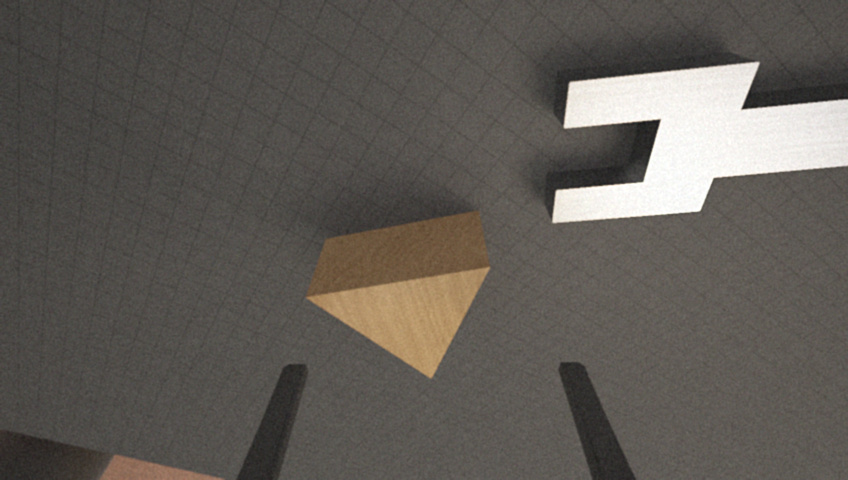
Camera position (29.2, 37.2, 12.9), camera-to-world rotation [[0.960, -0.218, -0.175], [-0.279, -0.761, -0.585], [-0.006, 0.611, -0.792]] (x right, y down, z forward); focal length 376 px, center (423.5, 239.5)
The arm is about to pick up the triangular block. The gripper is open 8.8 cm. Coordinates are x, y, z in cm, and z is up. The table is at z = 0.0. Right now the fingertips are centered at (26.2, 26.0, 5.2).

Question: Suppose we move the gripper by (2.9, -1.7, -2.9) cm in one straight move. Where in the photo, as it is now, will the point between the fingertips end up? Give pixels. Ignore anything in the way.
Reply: (509, 319)

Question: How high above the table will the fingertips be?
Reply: 2.3 cm

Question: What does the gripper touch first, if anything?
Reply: The triangular block

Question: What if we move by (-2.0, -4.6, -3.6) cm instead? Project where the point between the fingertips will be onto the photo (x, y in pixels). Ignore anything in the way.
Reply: (418, 362)

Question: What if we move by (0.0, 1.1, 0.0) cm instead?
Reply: (423, 347)

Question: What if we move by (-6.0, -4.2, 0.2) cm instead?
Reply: (327, 446)
